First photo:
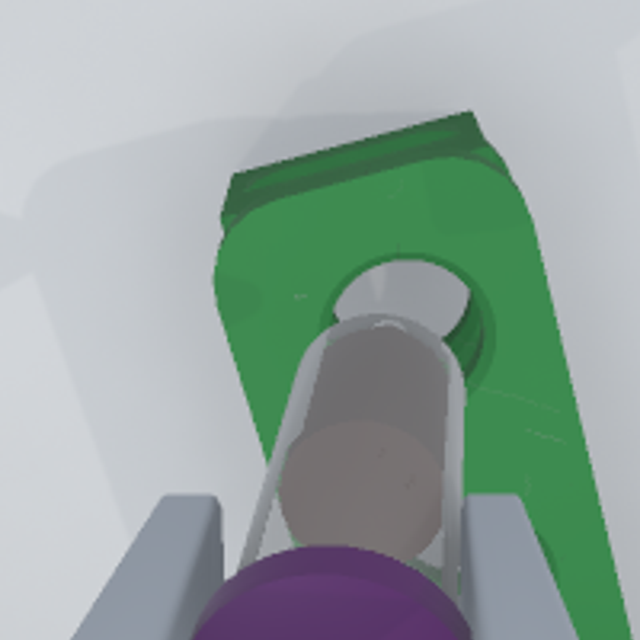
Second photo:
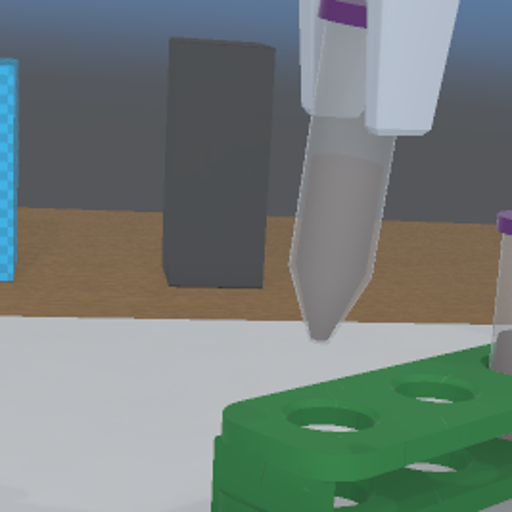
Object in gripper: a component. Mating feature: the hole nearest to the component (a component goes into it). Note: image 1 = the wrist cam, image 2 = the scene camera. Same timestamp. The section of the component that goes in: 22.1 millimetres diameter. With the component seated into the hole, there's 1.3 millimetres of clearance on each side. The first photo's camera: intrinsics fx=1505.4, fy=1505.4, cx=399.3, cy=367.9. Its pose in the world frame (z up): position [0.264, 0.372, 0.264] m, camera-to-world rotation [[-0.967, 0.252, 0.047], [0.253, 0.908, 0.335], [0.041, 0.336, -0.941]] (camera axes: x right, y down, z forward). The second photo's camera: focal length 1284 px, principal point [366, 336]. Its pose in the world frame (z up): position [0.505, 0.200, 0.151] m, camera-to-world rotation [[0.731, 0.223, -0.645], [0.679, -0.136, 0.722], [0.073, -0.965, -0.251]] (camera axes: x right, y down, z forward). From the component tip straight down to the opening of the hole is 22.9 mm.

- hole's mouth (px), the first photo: [407, 338]
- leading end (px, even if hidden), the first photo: [388, 338]
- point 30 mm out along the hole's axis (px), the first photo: [417, 407]
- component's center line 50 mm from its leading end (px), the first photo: [362, 501]
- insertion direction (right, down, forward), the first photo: [-0.04, -0.34, 0.94]
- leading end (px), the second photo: [318, 341]
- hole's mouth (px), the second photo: [330, 414]
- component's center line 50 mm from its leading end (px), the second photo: [348, 158]
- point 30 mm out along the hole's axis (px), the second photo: [338, 310]
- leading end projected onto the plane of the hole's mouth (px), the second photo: [313, 421]
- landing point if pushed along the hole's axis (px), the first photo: [383, 291]
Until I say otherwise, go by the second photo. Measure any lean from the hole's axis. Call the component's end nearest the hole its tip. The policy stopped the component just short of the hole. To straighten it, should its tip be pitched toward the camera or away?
Its tip should be pitched toward the camera.
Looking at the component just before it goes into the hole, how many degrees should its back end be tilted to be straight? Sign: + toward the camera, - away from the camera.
-3.2°
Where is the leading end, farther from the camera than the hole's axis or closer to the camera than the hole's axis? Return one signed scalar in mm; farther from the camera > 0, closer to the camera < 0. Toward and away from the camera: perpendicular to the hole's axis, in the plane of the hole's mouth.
-7
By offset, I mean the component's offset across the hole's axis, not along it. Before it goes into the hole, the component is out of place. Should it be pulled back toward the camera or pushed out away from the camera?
Pushed out
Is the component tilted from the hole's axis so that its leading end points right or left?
left
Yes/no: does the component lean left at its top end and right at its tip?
no
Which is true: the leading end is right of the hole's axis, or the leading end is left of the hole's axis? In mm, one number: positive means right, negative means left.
-5
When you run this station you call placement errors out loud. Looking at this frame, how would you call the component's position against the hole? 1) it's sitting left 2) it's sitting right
1
